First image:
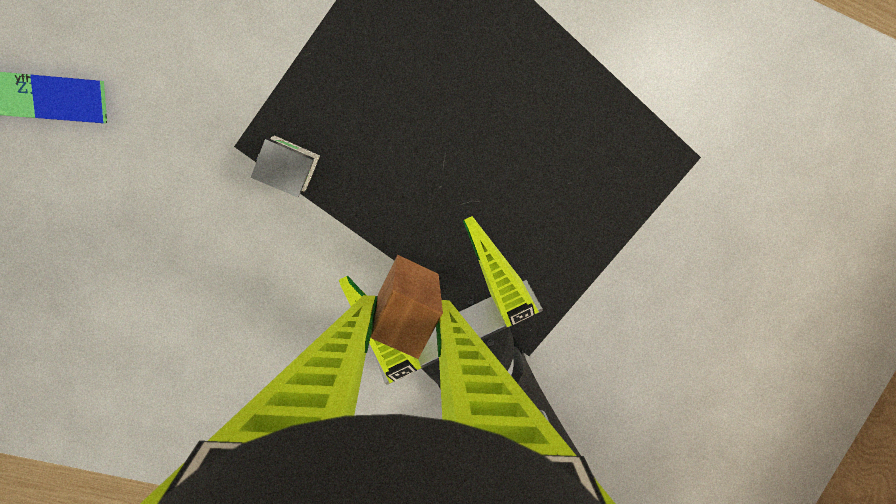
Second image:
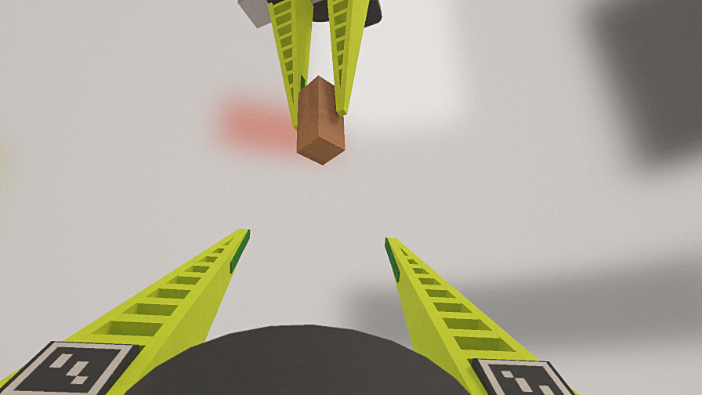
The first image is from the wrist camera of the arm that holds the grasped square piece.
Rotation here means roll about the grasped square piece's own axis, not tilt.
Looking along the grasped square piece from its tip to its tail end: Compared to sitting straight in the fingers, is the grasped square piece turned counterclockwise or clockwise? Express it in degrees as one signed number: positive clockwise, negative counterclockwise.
-22
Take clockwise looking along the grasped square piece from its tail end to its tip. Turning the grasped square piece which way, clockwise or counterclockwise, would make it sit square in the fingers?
counterclockwise
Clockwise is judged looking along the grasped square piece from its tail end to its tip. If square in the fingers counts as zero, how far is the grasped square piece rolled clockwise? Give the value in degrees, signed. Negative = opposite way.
22
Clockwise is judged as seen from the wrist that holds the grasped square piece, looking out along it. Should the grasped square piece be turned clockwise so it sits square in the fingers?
no
